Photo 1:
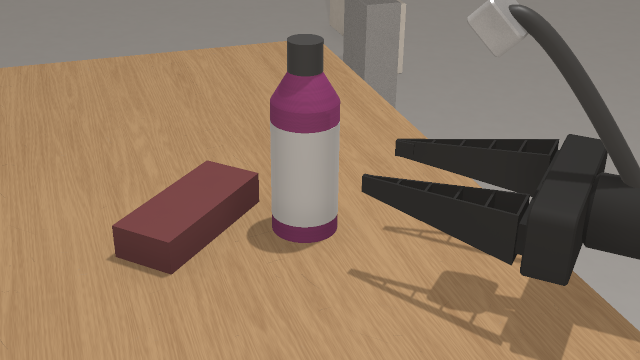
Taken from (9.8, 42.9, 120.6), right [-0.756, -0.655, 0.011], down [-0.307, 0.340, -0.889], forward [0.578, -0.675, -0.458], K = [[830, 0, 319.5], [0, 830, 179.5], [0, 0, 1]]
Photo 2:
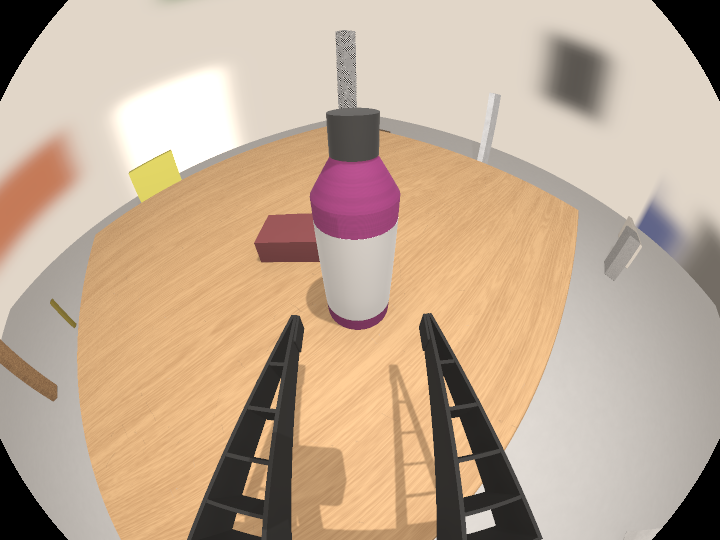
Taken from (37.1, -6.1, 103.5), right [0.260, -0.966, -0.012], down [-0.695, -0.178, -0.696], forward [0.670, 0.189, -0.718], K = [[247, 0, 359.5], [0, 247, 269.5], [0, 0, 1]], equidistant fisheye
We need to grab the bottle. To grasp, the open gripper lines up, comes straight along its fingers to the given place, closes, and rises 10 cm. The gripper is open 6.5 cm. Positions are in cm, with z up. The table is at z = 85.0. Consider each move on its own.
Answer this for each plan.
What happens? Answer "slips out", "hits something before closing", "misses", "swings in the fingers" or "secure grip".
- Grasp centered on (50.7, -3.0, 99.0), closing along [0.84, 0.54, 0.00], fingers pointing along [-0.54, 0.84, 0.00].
slips out
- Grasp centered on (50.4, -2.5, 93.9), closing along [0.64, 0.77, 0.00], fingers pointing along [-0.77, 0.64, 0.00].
secure grip
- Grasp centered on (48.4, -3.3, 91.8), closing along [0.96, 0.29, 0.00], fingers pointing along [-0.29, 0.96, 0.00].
hits something before closing
